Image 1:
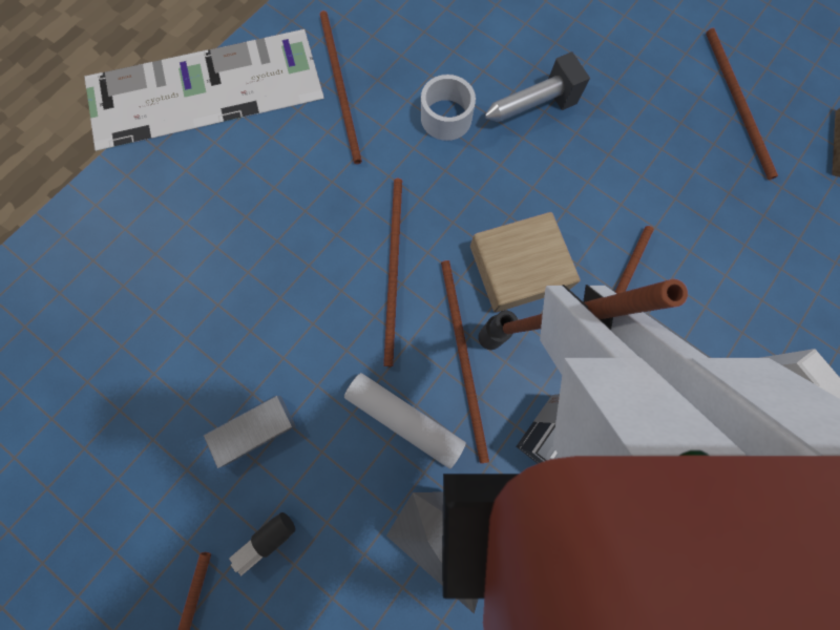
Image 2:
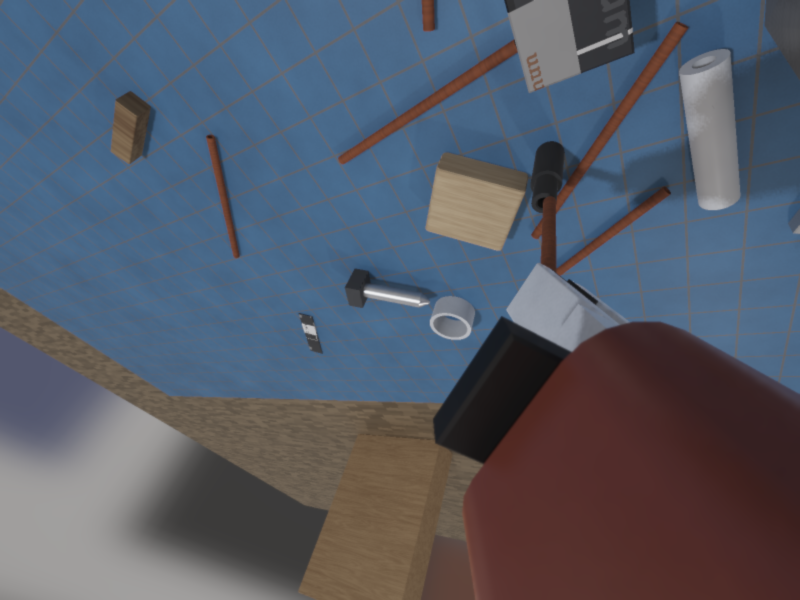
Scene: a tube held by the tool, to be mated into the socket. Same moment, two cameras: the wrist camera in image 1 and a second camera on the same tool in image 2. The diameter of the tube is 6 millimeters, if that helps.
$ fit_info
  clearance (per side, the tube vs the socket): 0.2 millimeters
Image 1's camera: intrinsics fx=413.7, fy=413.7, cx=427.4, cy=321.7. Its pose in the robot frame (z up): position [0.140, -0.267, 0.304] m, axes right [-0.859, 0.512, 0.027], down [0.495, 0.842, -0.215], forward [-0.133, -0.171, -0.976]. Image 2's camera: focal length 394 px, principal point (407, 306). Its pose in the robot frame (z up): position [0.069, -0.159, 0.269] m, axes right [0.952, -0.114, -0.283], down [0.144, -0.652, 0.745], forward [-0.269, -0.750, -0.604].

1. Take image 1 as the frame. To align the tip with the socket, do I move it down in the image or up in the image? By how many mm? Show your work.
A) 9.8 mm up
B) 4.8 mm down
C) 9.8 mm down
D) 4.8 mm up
Tip at (508, 328), socket at (506, 321)
Gap along the axis ≈ 4.1 mm
Pushed straight in, it lands at (506, 330)
Its miss has a component of 8.8 px down in the image
Scale that way ≈ 1.82 px/mm
Offset = 8.8 / 1.82 = 4.8 mm
=> D
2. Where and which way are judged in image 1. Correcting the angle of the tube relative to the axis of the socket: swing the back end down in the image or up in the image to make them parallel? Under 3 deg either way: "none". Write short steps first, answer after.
Tip at (508, 328)
50 mm back along its center line: (541, 321)
If it were straight, that would be at (534, 304)
The difference has a component of 16.9 px down in the image
At about 2.38 px/mm, that's 16.9 / 2.38 = 7.1 mm
Its back end leans asin(7.1 / 50) = 8° that way, so its tip points up in the image
=> Up
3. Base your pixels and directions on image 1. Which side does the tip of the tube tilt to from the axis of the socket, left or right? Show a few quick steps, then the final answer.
Tip at (508, 328)
50 mm back along its center line: (541, 321)
If it were straight, that would be at (534, 304)
The difference has a component of 6.1 px right
At about 2.43 px/mm, that's 6.1 / 2.43 = 2.5 mm
Its back end leans asin(2.5 / 50) = 3° that way, so its tip points left
=> Left
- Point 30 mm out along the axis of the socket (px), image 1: (520, 307)
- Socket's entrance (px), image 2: (543, 203)
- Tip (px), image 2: (549, 202)
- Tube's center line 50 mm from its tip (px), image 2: (548, 257)
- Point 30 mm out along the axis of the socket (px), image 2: (538, 241)
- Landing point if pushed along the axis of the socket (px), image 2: (550, 197)
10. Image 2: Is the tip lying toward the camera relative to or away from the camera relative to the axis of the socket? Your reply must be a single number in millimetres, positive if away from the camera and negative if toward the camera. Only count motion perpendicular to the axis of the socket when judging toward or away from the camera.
-3.9
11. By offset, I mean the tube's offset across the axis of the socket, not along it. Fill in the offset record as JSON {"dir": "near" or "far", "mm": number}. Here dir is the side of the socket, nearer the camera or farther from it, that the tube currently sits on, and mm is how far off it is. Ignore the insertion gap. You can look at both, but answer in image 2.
{"dir": "near", "mm": 3.9}
